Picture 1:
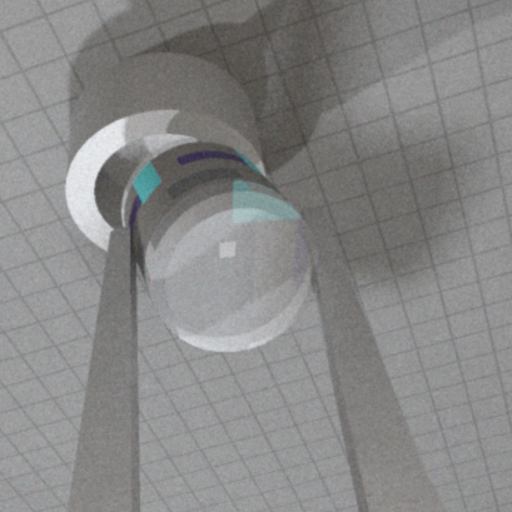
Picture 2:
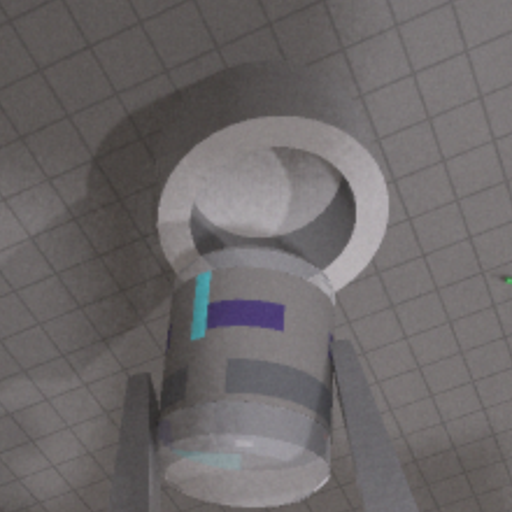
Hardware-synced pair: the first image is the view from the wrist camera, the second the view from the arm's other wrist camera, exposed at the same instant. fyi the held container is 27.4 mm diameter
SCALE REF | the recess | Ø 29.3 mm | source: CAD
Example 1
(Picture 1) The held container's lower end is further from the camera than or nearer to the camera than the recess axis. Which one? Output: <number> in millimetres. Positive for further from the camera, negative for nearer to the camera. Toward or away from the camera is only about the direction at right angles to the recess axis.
-5
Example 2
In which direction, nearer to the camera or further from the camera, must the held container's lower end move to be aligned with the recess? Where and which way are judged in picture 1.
Further
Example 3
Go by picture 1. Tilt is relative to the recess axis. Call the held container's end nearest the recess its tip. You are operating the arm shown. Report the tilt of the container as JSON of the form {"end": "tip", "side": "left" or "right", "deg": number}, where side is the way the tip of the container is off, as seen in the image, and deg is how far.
{"end": "tip", "side": "left", "deg": 10}
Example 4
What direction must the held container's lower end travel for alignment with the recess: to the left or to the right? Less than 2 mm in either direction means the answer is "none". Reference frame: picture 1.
Left
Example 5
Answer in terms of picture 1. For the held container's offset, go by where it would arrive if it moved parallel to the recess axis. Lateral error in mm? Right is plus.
5 mm
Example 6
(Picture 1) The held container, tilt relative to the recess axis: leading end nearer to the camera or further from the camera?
Further
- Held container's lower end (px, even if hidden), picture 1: (191, 204)
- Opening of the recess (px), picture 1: (166, 192)
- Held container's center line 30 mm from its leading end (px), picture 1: (230, 264)
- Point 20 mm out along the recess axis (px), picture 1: (170, 261)
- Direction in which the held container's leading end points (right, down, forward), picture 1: [-0.20, -0.33, 0.92]
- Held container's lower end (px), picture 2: (254, 284)
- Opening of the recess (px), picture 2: (273, 221)
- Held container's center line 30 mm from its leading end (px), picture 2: (242, 446)
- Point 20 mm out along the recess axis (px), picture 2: (285, 290)
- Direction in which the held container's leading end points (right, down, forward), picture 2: [0.08, -0.88, 0.47]
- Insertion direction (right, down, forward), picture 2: [-0.05, -0.65, 0.76]
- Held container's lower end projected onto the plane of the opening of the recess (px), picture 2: (249, 249)
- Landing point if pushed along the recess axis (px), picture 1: (188, 170)
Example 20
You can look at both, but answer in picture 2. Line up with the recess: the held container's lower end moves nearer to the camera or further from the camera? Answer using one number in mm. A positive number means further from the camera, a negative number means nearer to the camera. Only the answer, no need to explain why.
-5
